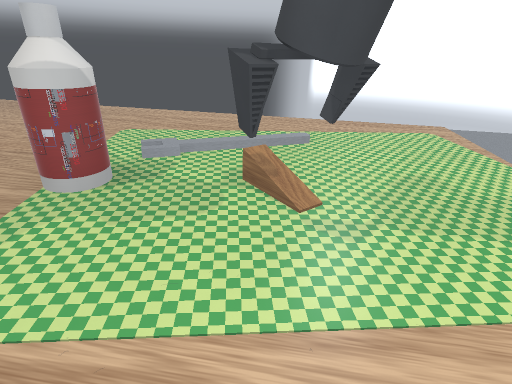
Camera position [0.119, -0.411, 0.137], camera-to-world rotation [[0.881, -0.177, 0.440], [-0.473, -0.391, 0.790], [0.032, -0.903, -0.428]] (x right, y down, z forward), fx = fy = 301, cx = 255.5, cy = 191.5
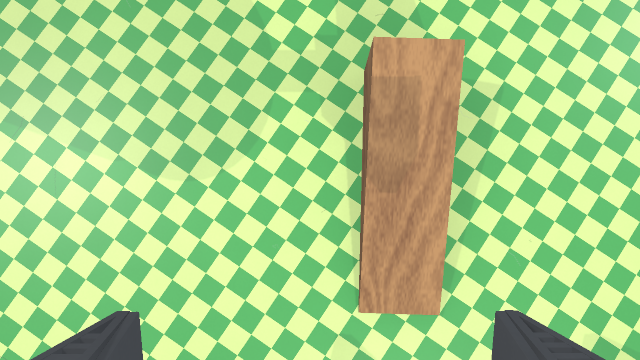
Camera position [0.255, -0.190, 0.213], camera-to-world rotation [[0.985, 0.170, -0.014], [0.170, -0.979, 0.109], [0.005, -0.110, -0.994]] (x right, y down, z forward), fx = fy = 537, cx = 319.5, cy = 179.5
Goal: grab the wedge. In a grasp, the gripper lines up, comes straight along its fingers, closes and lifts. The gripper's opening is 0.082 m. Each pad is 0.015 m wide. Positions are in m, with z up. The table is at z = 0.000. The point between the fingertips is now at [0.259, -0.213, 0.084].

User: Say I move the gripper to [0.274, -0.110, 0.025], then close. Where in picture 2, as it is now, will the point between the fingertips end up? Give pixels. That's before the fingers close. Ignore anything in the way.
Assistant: [407, 29]

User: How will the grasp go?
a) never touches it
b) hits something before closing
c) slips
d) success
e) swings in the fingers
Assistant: d

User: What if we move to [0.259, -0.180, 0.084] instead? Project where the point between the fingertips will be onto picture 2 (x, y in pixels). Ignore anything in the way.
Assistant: [341, 197]

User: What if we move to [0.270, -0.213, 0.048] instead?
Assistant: [352, 322]
